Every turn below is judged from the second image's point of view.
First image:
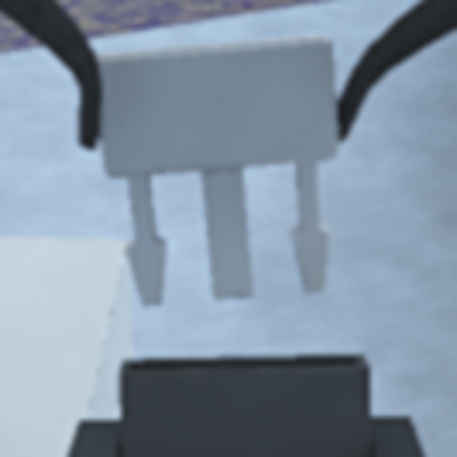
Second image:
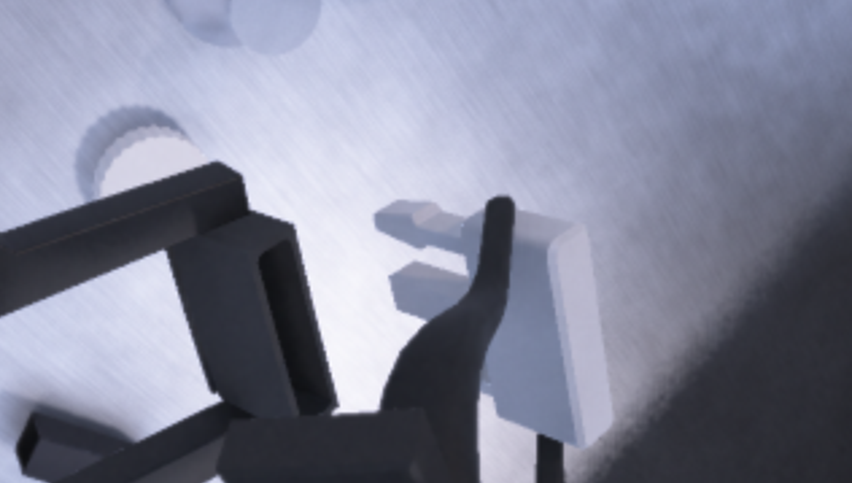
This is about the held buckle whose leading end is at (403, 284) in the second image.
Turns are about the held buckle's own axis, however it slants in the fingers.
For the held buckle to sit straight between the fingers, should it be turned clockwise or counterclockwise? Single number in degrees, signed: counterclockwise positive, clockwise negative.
10
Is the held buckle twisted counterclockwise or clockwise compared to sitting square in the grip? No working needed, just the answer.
Clockwise
